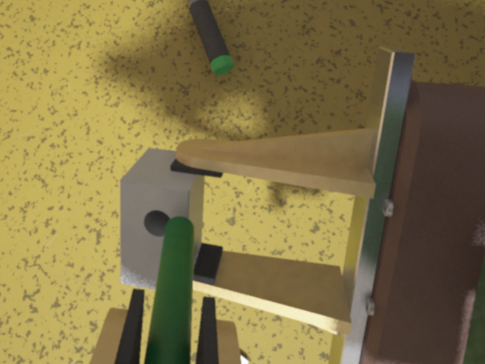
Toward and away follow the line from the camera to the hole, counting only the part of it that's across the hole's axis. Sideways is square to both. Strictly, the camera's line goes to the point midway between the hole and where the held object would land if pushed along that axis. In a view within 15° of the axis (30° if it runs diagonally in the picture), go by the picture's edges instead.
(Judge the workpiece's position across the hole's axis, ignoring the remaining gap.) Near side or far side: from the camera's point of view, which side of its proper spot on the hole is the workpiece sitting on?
Near side
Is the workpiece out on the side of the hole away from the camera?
No
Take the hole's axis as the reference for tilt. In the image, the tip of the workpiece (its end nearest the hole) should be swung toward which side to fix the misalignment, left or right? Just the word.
right
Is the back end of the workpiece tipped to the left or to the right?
right
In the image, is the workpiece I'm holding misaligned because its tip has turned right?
No
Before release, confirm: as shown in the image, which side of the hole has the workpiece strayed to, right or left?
Right
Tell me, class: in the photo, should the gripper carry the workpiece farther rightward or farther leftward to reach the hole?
It should carry it farther leftward.
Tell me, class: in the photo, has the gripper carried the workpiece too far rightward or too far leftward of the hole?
It has carried it too far rightward.
